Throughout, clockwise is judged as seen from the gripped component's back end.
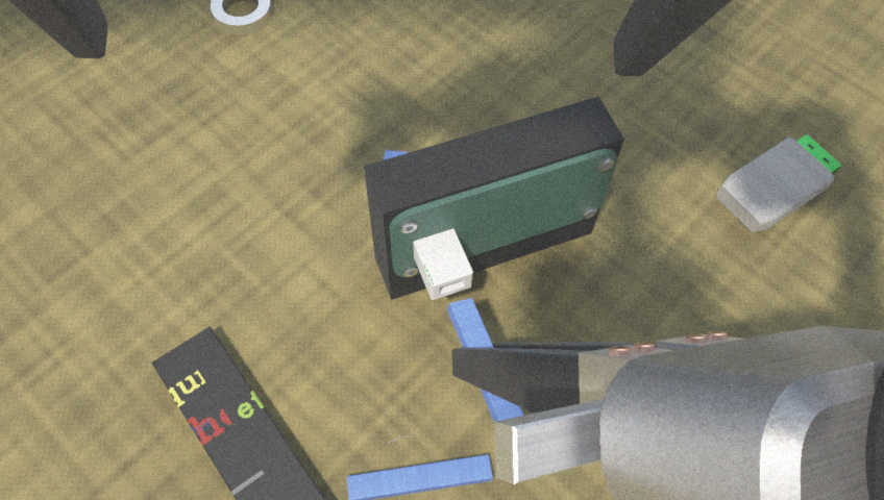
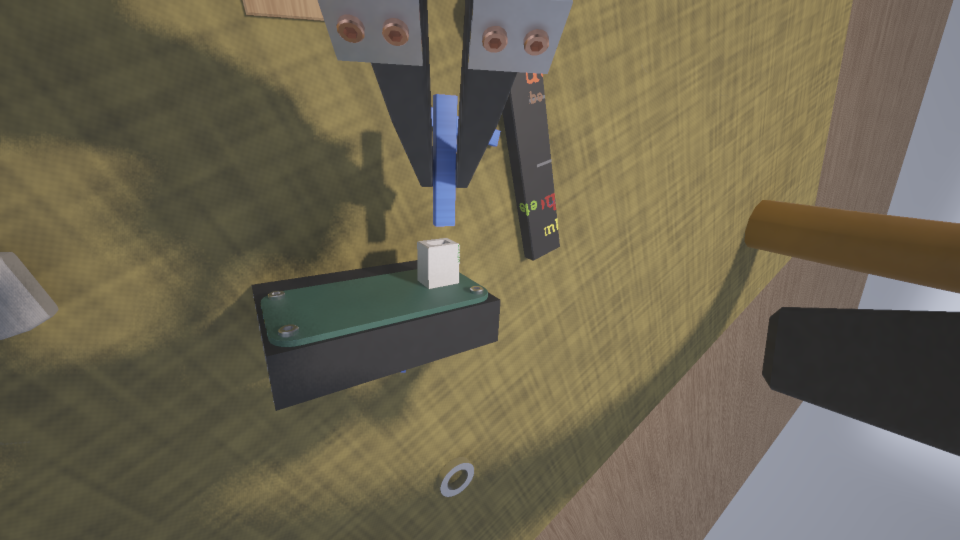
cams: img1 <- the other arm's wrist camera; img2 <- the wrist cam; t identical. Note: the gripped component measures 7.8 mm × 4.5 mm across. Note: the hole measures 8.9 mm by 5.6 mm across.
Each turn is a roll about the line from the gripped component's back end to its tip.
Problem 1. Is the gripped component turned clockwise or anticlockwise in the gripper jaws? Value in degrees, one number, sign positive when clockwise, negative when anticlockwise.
-16
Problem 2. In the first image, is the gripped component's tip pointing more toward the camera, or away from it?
Away
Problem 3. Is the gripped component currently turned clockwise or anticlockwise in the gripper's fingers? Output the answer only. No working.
Anticlockwise
